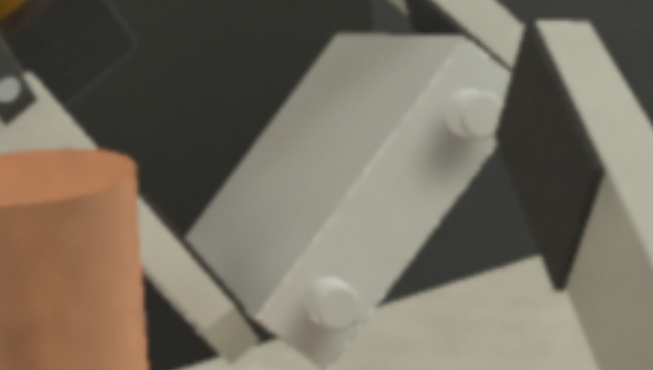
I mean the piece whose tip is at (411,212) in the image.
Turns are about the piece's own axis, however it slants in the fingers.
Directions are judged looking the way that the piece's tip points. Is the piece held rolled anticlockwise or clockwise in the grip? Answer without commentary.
clockwise
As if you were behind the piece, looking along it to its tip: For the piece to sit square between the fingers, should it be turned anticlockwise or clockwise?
anticlockwise
